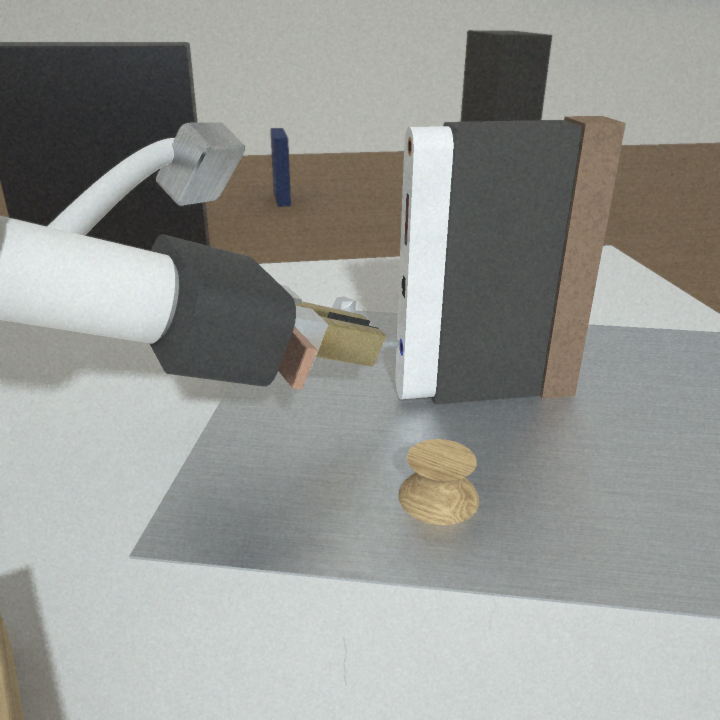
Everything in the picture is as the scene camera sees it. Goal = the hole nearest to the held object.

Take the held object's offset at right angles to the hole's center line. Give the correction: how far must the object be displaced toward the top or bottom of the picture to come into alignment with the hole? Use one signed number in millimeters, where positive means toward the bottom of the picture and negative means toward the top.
+2.2 mm
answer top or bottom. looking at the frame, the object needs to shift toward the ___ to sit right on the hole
bottom
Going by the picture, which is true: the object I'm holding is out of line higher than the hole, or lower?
higher
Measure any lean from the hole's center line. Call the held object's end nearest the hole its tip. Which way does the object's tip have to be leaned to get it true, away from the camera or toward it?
Toward
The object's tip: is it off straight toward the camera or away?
Away, by 22°.
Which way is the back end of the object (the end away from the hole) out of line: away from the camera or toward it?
Toward it
